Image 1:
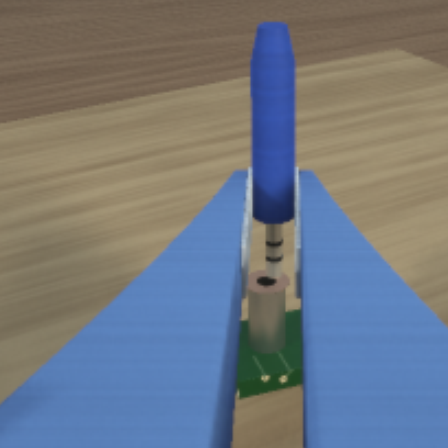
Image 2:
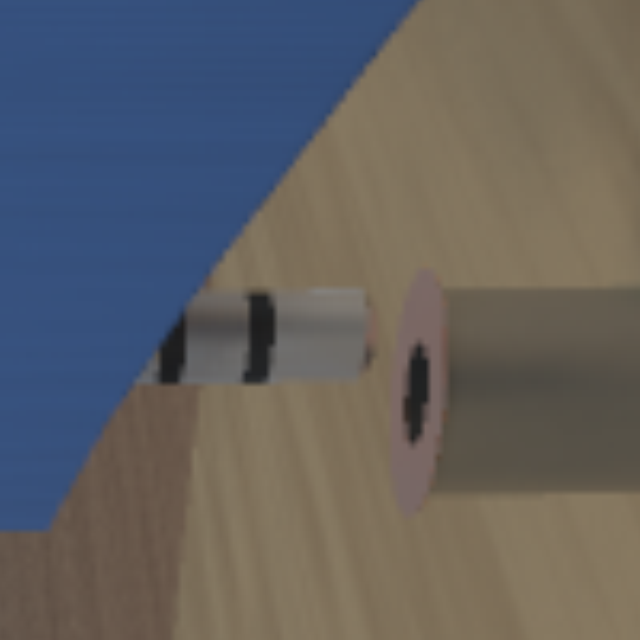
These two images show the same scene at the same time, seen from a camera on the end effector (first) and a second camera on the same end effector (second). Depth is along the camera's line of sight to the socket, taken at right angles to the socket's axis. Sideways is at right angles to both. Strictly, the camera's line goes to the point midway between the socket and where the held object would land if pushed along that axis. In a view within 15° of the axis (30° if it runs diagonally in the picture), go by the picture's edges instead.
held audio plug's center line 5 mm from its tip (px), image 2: [247, 336]

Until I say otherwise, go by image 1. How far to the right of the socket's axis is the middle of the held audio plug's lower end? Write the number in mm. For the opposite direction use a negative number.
+2
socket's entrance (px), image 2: [417, 394]

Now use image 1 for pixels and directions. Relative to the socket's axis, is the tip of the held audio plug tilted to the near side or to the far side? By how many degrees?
0 degrees
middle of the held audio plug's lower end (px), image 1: [274, 276]

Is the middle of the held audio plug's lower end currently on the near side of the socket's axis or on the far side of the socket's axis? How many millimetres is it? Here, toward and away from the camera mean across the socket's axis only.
2 mm to the near side

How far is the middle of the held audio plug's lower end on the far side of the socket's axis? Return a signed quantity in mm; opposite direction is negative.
-2
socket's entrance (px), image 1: [266, 281]
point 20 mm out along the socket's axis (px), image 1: [265, 194]
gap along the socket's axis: 2 mm
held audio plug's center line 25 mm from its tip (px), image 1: [273, 164]
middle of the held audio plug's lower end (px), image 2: [370, 335]
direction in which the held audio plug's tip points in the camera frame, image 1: [0.00, 0.93, 0.36]
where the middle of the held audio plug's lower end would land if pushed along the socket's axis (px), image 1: [274, 285]
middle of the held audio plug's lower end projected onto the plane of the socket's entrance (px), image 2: [425, 334]
